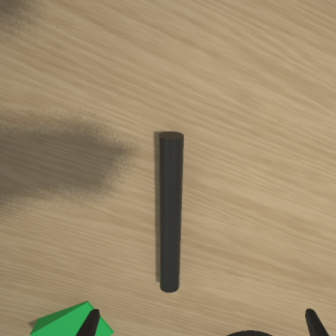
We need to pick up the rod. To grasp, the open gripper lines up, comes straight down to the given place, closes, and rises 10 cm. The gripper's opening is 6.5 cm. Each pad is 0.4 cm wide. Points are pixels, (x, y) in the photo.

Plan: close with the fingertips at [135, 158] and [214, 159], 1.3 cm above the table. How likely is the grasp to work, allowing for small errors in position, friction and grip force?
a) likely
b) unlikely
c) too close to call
c
